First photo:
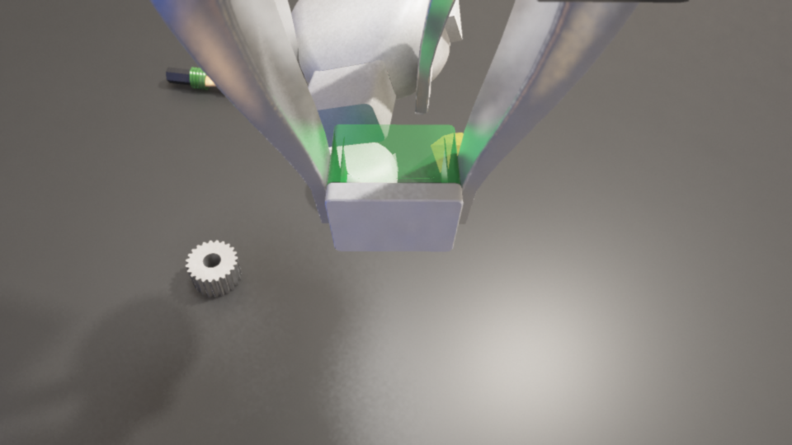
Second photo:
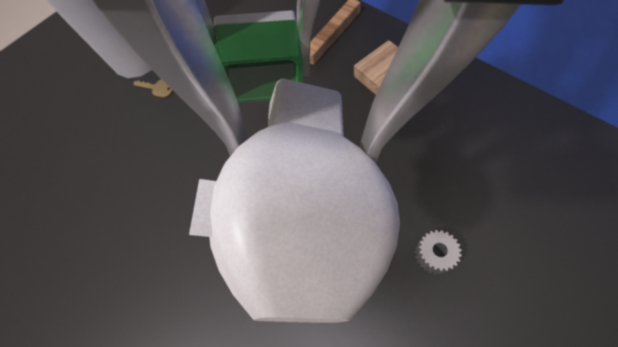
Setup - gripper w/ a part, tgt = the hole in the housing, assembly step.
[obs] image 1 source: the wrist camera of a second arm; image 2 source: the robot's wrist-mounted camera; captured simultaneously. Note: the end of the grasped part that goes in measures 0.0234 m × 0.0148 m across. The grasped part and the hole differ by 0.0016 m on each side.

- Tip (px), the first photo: x=342, y=127
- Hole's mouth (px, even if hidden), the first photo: x=394, y=155
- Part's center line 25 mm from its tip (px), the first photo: x=359, y=72
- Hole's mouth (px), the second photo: x=261, y=81
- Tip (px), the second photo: x=305, y=98
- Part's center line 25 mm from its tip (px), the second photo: x=304, y=157
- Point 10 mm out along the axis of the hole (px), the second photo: x=263, y=102
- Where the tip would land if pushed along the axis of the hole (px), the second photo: x=301, y=76
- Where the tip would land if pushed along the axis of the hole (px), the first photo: x=339, y=153
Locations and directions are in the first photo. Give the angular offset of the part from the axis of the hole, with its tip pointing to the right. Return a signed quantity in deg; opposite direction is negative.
-8
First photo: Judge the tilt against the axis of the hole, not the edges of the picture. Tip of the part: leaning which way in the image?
Left
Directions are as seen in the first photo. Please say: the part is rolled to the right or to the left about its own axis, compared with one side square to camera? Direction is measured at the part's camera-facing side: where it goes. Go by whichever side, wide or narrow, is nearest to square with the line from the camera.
Left
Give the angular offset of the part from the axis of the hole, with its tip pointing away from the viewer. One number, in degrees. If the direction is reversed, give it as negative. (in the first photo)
2
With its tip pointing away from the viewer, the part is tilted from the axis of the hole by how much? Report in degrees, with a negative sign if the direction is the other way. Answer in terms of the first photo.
2
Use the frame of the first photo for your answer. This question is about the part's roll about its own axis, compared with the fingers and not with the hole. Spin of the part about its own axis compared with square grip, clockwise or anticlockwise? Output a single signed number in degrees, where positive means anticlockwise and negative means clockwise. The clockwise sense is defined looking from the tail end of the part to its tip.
-17
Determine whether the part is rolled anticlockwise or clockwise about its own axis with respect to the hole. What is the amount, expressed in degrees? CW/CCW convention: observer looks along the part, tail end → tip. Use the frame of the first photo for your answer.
Clockwise, 17 deg
